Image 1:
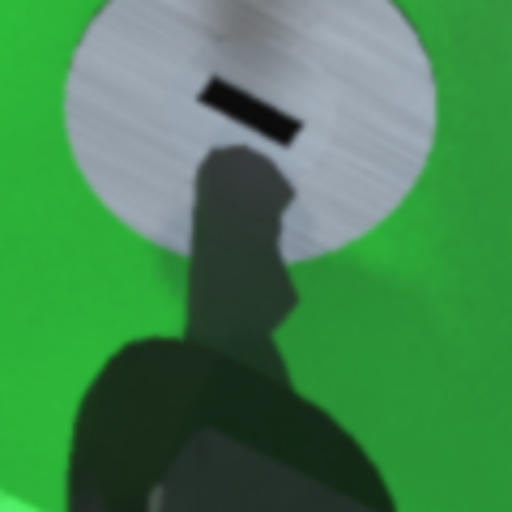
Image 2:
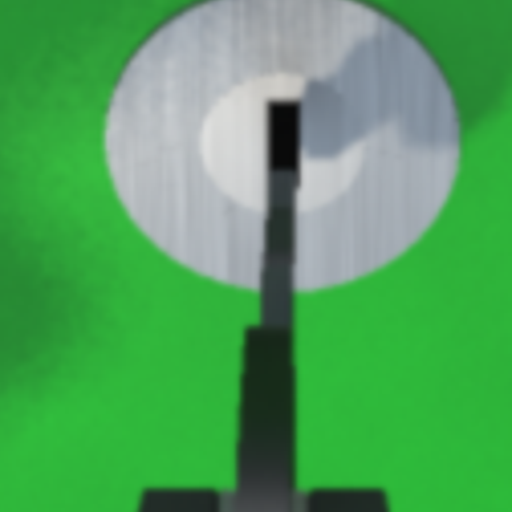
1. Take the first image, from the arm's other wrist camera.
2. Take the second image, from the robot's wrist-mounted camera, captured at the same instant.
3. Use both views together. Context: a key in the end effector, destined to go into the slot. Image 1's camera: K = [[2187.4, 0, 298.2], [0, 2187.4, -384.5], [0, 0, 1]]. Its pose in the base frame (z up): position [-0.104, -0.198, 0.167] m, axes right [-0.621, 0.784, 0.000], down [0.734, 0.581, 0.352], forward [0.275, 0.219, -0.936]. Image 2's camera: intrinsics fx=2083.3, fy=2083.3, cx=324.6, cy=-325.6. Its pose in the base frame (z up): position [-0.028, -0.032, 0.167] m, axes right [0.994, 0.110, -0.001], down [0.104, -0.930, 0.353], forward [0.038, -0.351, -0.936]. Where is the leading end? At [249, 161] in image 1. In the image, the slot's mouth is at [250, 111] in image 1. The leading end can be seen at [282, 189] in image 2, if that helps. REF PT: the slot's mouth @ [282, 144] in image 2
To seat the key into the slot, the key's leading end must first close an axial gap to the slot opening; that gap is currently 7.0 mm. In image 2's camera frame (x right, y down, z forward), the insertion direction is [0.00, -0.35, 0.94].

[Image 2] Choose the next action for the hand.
It's lined up and straight, so push it straight in.
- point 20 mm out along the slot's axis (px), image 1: [245, 259]
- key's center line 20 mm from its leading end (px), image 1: [244, 320]
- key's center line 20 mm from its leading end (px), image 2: [275, 341]
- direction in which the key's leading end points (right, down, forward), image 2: [0.01, -0.35, 0.94]
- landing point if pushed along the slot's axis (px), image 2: [284, 143]
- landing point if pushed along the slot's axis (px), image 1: [251, 113]
